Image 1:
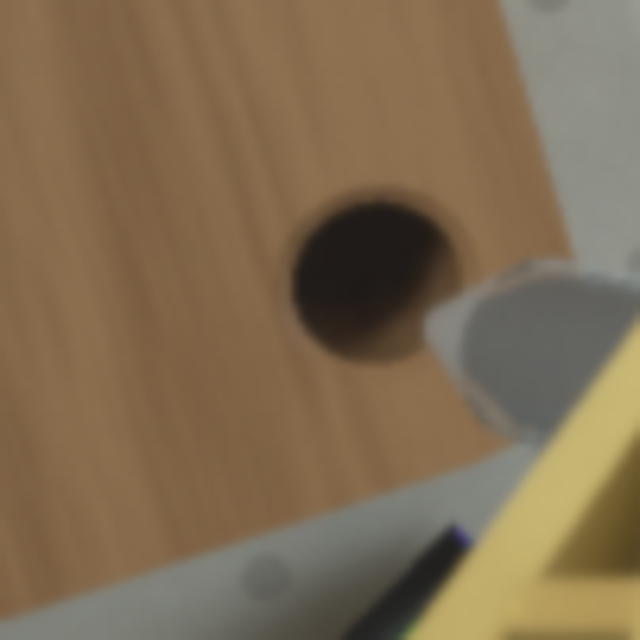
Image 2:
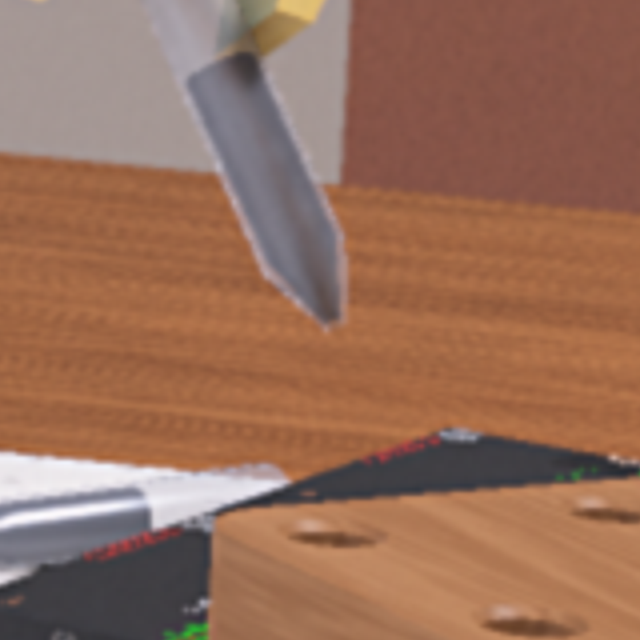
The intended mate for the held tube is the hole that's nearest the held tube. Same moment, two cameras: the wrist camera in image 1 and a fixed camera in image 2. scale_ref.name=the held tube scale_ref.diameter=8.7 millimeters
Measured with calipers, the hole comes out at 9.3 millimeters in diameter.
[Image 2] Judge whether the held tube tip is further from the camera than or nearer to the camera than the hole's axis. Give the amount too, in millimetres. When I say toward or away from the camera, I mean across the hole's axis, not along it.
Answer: Nearer, 1.5 mm

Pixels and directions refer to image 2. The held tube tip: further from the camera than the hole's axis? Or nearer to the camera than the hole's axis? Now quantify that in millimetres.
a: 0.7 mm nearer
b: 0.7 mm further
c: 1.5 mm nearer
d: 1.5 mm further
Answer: c

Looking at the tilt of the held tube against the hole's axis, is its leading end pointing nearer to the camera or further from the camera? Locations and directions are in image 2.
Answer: Further

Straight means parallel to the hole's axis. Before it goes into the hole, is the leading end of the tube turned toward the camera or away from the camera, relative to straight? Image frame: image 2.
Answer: away

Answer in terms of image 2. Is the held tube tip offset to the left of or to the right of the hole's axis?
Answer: Left

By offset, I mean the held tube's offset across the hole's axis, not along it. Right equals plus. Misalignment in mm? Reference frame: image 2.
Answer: -0.8 mm

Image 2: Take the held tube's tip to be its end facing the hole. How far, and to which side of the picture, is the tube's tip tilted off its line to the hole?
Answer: 26° to the right
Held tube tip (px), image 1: [442, 327]
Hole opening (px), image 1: [378, 285]
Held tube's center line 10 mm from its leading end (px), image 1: [563, 356]
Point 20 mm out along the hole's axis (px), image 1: [414, 347]
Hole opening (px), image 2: [332, 533]
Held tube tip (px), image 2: [335, 325]
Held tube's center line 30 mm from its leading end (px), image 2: [214, 56]
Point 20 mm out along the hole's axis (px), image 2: [343, 336]
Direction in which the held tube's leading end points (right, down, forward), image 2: [0.41, 0.90, 0.17]
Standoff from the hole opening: 21.3 mm
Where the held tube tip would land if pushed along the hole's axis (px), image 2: [323, 536]
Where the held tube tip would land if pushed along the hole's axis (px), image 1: [401, 264]

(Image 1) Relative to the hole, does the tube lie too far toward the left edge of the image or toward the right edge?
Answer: It lies too far toward the right edge.
